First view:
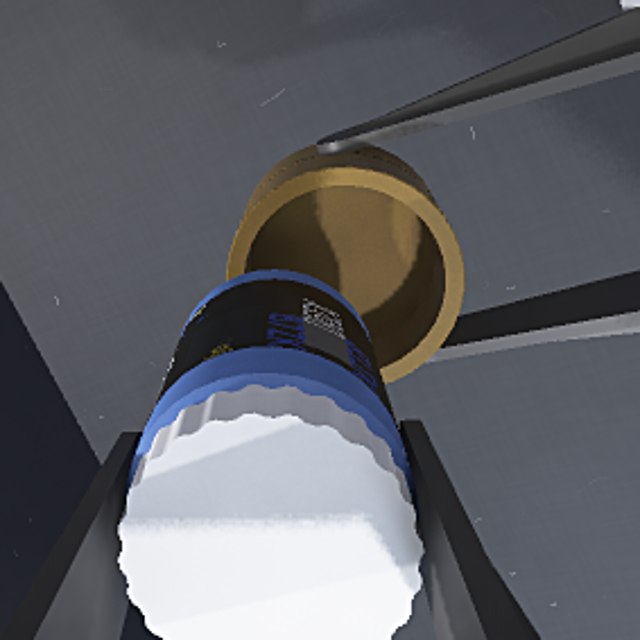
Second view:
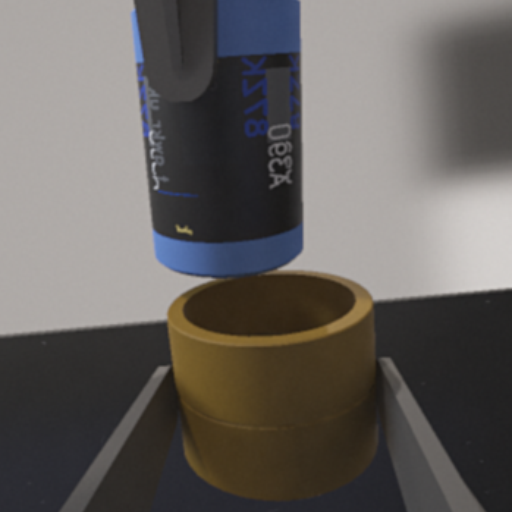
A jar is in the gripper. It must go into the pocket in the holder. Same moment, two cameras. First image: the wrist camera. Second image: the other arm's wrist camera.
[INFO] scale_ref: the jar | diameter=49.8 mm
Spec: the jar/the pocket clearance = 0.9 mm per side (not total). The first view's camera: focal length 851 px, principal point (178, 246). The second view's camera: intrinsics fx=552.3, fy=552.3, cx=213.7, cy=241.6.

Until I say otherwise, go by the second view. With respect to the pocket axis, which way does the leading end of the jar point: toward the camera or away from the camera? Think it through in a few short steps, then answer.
If it were straight, the jar would be seen about 75° from end-on
It's seen about 71° from end-on
Its tail end leans 75 - 71 = 4° toward the camera, so its leading end points away from the camera
=> away

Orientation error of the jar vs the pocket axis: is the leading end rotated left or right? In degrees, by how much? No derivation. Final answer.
left, 2°

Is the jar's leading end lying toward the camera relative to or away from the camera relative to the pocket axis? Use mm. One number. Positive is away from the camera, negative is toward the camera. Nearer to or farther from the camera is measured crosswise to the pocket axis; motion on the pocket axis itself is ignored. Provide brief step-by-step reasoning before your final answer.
The second view: leading end at (229, 253), pocket at (267, 300)
The first view: leading end at (274, 361), pocket at (342, 282)
Let g be the gap along the axis, d the offset away from the second view's camera, and s the offset to the right in the second view
s ≈ -10.8 mm
In the second view it looks 16.8 mm out along the axis: 0.94 g + 0.35 d + 0.01 s = 16.8
In the first view it looks -18.8 mm across the axis (right is positive): -0.96 d - 0.29 s = -18.8
Solving: g = 9.5 mm, d = 22.8 mm
=> 22.8

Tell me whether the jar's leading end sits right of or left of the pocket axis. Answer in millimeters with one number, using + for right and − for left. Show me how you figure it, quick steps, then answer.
Leading end at (229, 253), pocket at (267, 300)
Gap along the axis ≈ 9.5 mm
Pushed straight in, it lands at (231, 279)
Its miss has a component of 33.7 px left
Scale that way ≈ 3.12 px/mm
Offset = 33.7 / 3.12 = 10.8 mm
=> -10.8
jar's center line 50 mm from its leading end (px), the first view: (271, 444)
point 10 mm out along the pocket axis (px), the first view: (343, 295)
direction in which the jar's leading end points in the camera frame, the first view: [0.12, -0.20, 0.97]
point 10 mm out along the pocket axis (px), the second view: (265, 269)
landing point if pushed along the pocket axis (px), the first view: (276, 347)
